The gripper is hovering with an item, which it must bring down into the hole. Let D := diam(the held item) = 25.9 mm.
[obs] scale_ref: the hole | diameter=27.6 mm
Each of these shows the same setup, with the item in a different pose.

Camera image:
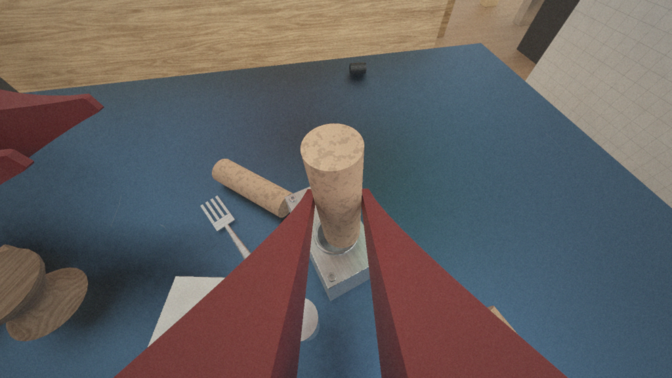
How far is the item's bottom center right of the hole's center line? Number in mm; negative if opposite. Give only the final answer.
+4.4
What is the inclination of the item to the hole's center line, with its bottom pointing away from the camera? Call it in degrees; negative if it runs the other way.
+2
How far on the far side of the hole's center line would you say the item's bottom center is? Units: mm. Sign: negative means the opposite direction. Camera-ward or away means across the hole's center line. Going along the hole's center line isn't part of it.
-1.9
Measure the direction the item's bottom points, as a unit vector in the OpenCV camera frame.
[0.07, 0.54, 0.84]

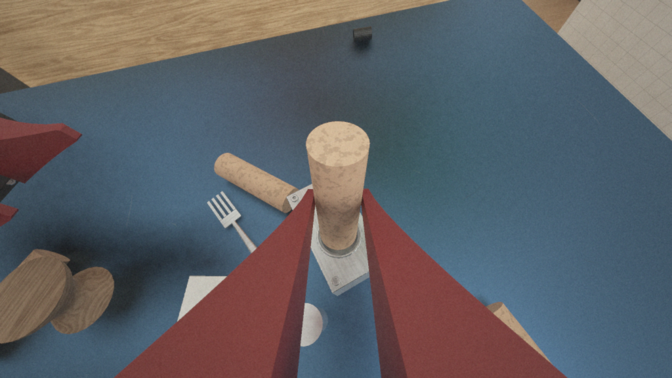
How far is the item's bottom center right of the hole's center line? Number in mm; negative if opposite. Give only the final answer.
0.0
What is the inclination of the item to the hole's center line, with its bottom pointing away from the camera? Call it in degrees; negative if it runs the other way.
-7
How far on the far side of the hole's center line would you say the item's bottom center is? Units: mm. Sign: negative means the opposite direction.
-0.1
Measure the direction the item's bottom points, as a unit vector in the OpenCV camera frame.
[0.01, 0.57, 0.82]
